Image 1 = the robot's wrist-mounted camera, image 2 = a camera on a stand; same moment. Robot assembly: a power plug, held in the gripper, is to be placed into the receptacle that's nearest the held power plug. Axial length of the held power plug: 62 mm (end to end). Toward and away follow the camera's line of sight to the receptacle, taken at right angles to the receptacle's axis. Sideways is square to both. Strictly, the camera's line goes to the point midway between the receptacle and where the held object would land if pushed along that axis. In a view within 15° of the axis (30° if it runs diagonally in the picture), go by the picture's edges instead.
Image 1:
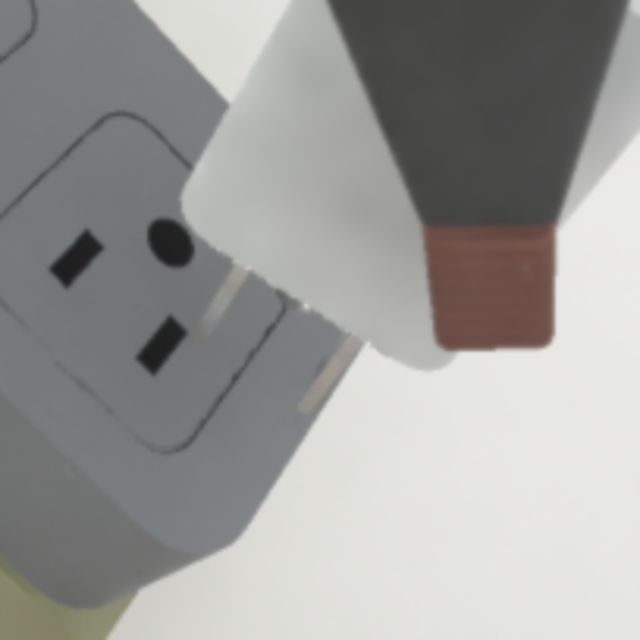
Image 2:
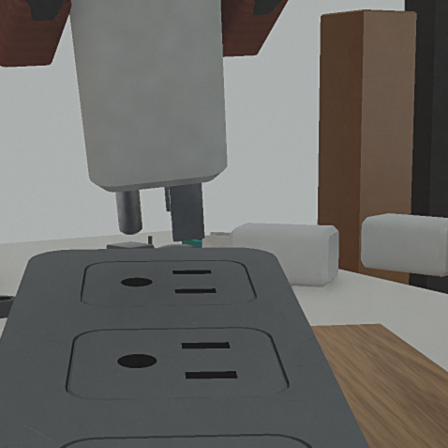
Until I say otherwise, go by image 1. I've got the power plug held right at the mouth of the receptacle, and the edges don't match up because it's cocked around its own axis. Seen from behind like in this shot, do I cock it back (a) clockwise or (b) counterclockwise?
a
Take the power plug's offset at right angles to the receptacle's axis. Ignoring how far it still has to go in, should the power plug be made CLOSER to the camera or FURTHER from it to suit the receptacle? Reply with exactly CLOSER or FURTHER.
CLOSER
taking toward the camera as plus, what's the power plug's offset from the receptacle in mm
-3.8 mm
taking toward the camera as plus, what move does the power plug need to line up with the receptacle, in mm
+3.8 mm
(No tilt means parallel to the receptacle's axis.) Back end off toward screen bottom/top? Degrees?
Toward screen top, 16°
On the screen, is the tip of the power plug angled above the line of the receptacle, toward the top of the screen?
No
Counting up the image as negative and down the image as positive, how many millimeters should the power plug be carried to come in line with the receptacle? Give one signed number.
-13.0 mm
